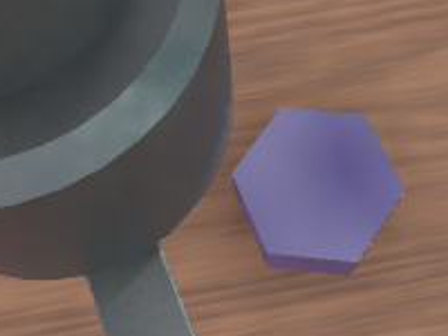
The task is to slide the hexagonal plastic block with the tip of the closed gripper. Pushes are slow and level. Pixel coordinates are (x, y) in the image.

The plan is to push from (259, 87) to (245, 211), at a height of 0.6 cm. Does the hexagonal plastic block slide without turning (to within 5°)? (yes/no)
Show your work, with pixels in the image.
In the image, it goes mostly down.
The center of mass is at (315, 191).
The push's line passes left of the center of mass.
Pushing down, left of the center of mass, turns it counterclockwise.
Answer: no
